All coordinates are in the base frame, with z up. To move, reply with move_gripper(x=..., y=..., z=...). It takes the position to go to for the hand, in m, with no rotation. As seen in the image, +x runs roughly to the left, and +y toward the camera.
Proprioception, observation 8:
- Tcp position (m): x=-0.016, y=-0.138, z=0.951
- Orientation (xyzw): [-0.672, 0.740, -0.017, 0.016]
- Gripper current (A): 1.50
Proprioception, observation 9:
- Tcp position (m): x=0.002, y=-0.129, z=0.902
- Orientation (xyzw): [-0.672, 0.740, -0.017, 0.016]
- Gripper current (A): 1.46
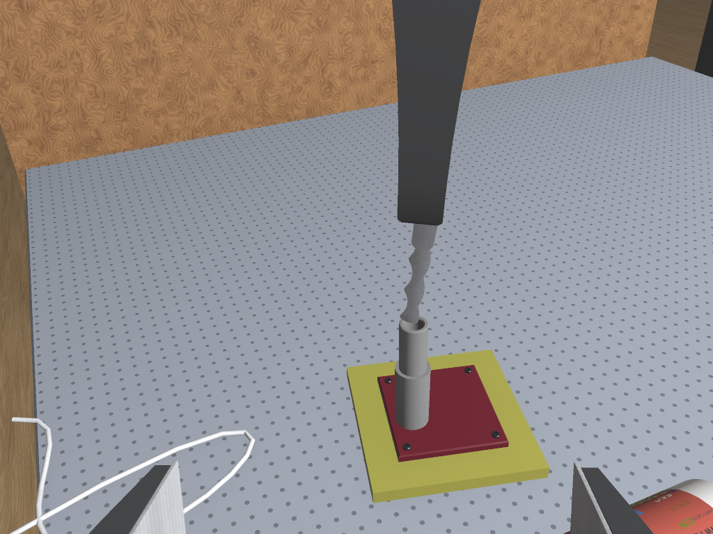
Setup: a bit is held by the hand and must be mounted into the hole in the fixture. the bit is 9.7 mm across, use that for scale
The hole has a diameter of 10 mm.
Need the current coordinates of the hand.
x=0.002, y=-0.129, z=0.902

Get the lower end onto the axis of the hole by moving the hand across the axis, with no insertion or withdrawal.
move_gripper(x=0.000, y=-0.129, z=0.902)

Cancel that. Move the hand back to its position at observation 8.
move_gripper(x=-0.016, y=-0.138, z=0.951)

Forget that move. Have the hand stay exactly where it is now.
move_gripper(x=0.002, y=-0.129, z=0.902)
